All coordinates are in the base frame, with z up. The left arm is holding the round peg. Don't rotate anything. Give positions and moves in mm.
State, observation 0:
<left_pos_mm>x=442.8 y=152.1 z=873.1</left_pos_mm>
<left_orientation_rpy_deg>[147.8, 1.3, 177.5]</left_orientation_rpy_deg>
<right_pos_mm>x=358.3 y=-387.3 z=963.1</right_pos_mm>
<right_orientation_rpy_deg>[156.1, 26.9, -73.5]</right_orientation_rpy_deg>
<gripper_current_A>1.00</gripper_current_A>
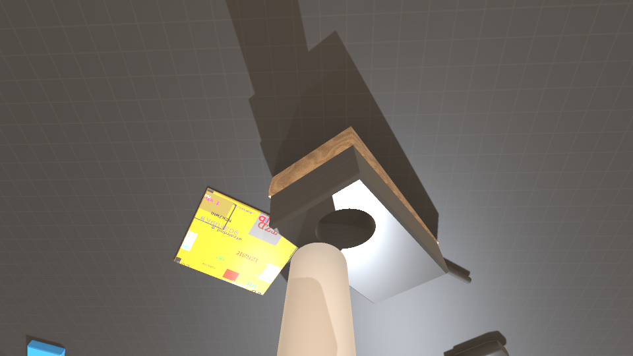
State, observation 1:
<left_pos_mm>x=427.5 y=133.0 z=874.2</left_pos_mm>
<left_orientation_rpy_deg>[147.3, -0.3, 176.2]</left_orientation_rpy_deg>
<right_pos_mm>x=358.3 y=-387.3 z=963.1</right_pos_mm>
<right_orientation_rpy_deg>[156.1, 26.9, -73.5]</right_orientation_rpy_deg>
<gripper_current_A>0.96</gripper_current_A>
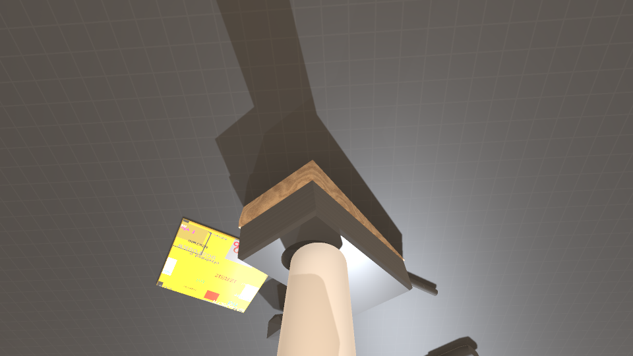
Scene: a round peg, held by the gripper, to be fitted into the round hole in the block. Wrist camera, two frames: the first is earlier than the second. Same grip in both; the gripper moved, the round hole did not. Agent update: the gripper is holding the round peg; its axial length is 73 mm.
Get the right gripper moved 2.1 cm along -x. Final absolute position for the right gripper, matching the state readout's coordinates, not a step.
x=337.3 y=-387.3 z=963.1
